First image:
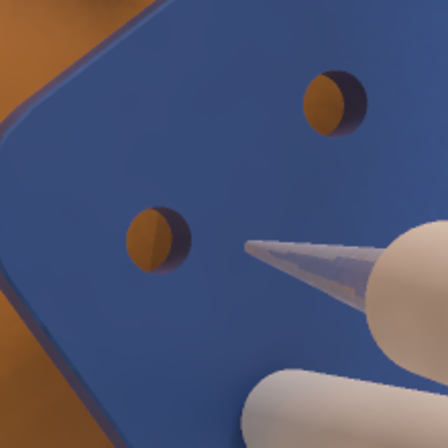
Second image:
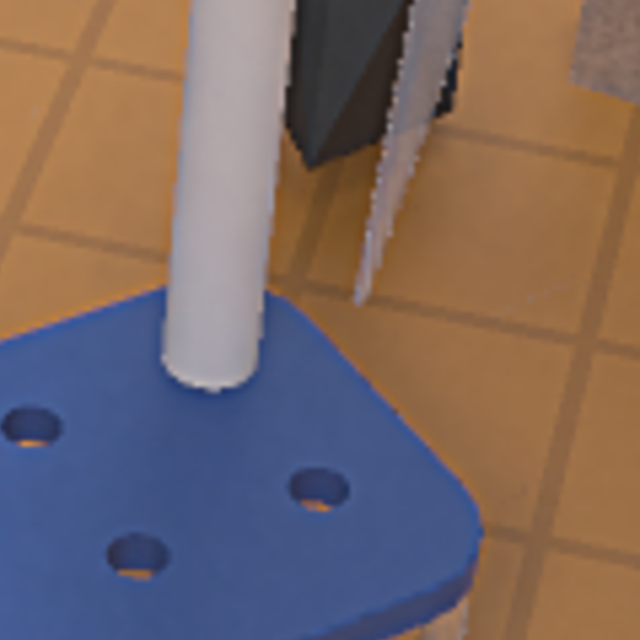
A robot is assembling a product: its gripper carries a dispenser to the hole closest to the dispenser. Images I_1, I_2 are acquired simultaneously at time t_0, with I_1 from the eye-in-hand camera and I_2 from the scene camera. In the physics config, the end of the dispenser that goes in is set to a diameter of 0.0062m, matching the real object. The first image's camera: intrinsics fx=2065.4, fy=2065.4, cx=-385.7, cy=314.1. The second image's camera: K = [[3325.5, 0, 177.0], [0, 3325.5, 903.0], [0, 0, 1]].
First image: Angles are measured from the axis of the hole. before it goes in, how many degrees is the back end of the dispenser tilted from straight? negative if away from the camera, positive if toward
+6°
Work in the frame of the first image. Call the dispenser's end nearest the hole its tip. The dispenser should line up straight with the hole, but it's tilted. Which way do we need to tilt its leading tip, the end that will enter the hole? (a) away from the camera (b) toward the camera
b
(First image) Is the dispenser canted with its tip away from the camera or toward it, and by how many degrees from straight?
Tip away from the camera, 6°
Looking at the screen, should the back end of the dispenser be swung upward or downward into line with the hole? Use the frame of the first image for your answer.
upward
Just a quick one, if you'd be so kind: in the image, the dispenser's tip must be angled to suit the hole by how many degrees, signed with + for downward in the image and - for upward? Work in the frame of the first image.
+4°
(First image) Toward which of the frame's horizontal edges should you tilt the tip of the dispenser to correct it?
Toward the bottom edge
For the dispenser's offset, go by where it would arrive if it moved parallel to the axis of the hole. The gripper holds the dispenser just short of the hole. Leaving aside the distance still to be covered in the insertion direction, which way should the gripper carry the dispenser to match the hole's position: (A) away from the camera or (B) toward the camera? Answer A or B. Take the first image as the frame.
A
